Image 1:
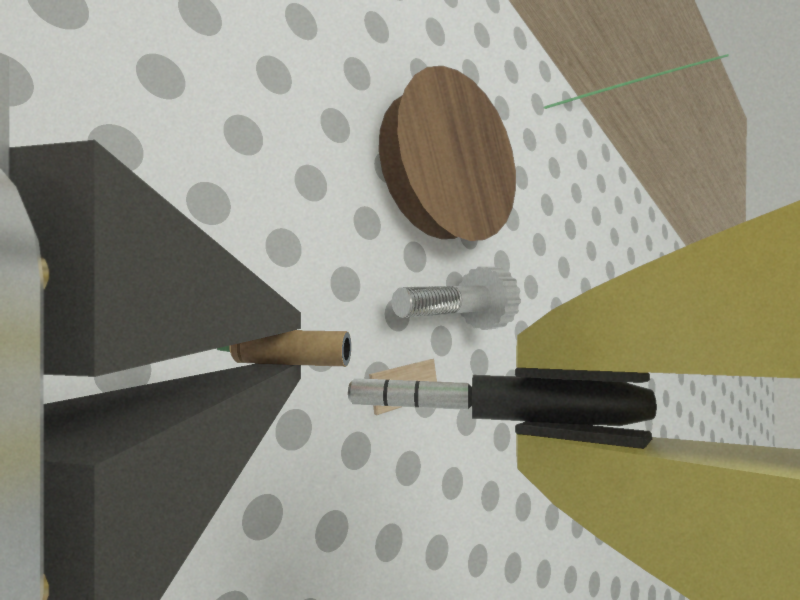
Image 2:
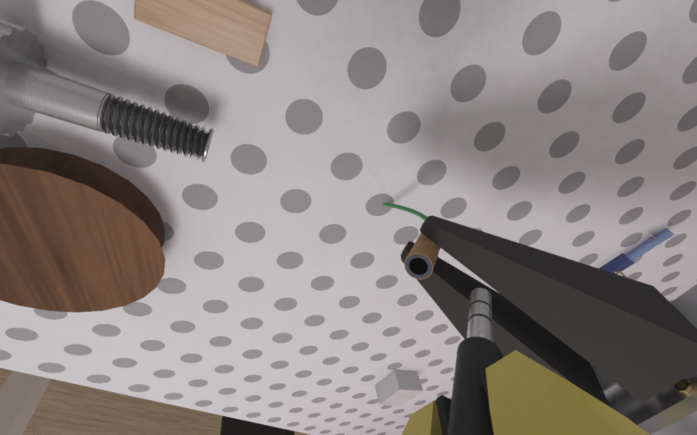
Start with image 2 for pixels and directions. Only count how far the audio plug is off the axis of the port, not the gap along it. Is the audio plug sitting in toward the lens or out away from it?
out
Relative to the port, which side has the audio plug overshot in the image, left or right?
Right
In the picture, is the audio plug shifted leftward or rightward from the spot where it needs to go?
It's shifted rightward.
